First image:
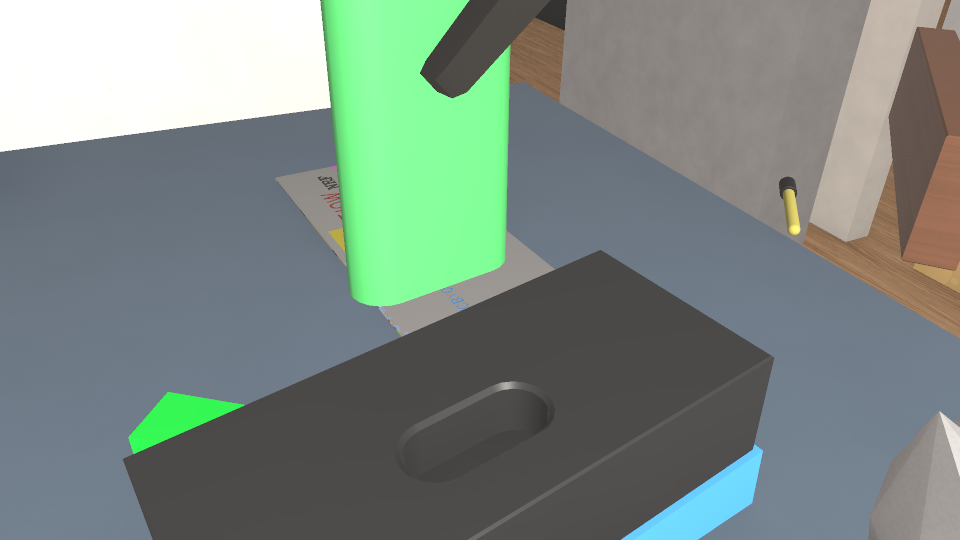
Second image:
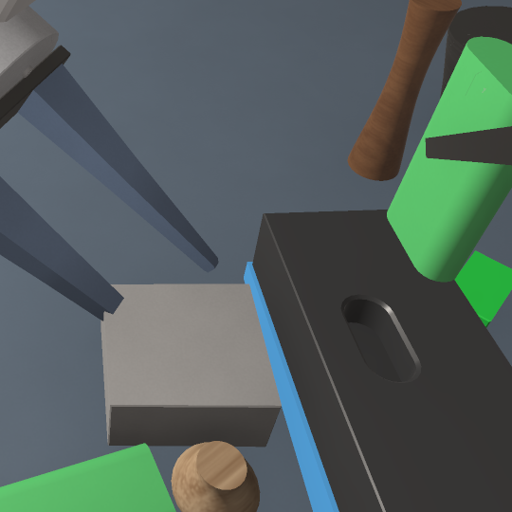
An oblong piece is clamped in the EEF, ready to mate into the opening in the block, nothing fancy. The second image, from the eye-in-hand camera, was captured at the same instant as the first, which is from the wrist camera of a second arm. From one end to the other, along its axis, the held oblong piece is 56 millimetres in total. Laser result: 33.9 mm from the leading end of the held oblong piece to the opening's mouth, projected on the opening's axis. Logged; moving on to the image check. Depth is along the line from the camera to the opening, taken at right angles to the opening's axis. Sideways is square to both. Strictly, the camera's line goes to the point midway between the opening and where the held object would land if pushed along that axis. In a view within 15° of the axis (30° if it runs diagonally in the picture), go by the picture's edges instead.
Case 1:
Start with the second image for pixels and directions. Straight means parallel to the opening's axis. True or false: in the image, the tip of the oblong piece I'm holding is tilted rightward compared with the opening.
False
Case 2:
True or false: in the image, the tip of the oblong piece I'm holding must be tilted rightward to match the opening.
True
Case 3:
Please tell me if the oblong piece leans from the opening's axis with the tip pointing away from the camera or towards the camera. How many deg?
Away, 2°
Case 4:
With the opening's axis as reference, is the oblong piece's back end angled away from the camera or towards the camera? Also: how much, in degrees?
Towards, 2°
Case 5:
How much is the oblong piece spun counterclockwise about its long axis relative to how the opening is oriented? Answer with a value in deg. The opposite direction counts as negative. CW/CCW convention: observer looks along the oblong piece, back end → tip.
+1
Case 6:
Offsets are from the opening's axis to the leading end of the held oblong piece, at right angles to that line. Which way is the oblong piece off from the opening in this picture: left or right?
right
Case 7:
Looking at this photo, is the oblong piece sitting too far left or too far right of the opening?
It's sitting too far right.
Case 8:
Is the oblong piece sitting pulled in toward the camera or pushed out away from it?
Pushed out away from the camera, 6.0 mm.
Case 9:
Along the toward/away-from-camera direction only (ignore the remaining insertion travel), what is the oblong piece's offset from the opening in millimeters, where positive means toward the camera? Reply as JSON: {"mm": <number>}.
{"mm": -6.0}
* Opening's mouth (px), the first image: (477, 428)
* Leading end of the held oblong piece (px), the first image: (430, 271)
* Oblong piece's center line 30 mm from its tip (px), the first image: (423, 82)
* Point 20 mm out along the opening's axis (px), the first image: (471, 343)
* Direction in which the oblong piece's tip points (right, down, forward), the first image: [0.00, 0.87, 0.50]
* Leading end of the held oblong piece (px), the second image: (420, 242)
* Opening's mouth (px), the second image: (379, 336)
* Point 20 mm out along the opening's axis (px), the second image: (398, 289)
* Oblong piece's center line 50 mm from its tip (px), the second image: (501, 91)
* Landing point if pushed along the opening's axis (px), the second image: (387, 323)
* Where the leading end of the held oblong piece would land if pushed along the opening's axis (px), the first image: (444, 426)
